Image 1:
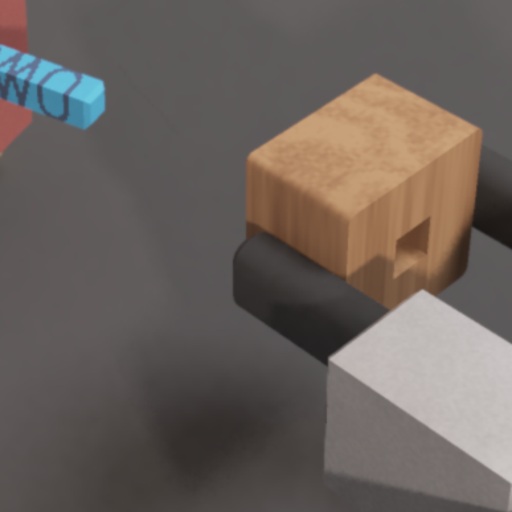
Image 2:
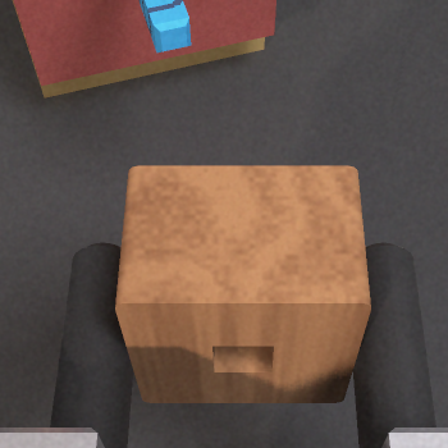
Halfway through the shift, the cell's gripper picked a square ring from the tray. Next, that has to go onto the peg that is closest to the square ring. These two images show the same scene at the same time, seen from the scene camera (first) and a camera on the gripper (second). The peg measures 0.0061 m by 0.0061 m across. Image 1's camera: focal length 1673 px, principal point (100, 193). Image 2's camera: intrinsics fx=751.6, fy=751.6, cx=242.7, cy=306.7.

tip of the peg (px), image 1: (97, 107)
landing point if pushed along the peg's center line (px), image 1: (97, 109)
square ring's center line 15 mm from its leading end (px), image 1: (383, 230)
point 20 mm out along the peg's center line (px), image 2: (206, 128)
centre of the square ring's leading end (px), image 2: (243, 231)

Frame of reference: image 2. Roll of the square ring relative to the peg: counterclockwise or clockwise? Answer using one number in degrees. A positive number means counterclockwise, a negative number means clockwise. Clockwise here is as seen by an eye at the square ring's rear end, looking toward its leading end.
0
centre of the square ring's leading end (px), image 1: (310, 186)

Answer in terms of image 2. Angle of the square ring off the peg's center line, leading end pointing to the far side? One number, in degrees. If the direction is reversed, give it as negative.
6

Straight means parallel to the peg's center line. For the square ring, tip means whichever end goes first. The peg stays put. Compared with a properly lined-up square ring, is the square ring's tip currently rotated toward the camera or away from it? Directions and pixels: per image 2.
The tip is rotated 6° away from the camera.
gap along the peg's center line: 39.7 mm

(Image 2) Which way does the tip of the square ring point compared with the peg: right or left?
Right

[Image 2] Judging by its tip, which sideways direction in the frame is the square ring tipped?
Right
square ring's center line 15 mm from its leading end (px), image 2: (243, 321)
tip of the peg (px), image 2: (174, 39)
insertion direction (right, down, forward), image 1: [-0.86, -0.33, 0.40]
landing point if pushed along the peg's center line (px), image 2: (174, 41)
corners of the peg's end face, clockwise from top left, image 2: (160, 31), (185, 26), (187, 46), (162, 51)

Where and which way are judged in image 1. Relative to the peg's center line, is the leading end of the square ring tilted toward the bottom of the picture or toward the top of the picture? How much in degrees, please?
up, 9°

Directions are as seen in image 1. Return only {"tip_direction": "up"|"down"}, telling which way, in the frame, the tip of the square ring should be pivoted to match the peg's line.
{"tip_direction": "down"}

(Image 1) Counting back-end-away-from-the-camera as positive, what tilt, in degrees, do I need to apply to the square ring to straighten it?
15 degrees

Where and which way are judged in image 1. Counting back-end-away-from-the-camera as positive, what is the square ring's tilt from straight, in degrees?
-15 degrees
